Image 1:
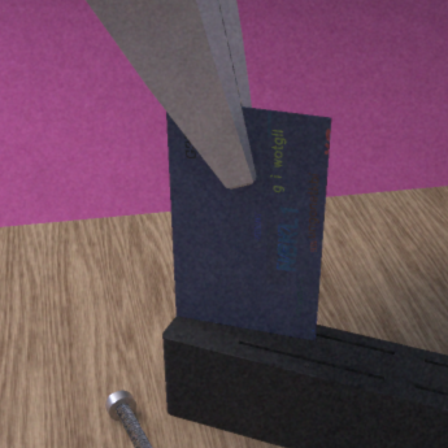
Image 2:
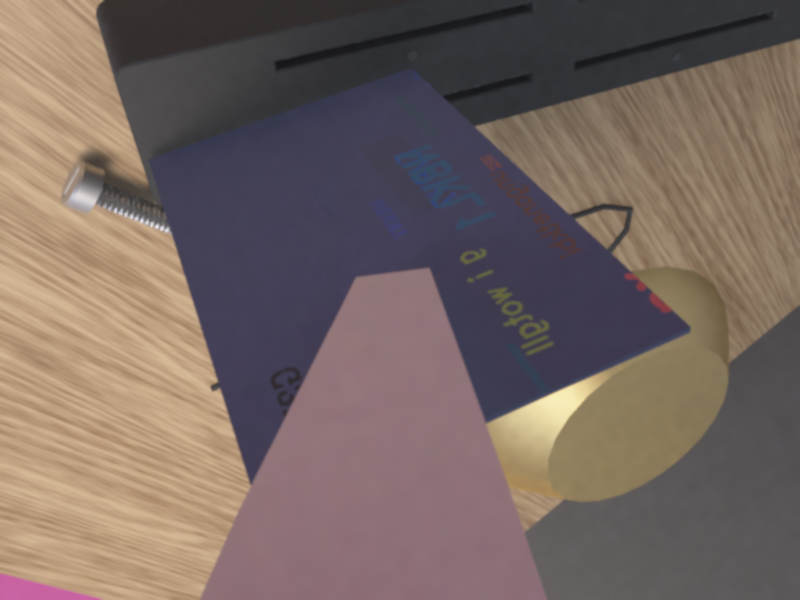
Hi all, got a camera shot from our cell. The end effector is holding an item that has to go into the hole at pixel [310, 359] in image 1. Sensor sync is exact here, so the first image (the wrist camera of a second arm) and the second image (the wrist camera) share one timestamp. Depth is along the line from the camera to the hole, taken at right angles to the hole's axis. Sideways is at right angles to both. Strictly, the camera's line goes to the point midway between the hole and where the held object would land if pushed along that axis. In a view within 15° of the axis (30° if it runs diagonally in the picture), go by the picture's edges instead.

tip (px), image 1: (244, 327)
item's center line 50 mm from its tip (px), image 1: (245, 209)
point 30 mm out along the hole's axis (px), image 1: (314, 289)
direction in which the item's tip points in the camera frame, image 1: [-0.01, 0.80, 0.60]
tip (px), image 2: (284, 113)
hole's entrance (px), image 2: (415, 107)
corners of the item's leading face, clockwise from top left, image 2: (155, 156), (404, 69), (405, 74), (157, 160)
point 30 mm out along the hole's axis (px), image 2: (480, 172)
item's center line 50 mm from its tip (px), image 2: (375, 251)
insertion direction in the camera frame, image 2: [-0.38, -0.58, 0.73]
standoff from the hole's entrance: 1.7 mm
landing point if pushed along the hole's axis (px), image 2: (282, 110)
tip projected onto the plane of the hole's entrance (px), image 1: (244, 331)

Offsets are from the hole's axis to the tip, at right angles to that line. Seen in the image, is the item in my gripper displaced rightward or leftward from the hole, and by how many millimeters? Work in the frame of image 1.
Leftward, 24.3 mm

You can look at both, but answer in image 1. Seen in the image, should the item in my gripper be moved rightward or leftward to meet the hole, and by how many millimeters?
Rightward, 24.3 mm

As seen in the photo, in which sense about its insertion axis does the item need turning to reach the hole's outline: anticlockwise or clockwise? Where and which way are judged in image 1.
clockwise

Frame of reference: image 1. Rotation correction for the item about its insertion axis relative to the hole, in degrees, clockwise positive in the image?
+6

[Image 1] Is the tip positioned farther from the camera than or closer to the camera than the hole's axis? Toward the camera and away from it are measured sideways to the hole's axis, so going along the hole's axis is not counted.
farther

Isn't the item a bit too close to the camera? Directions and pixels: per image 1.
No

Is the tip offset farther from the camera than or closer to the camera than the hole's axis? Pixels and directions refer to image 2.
closer
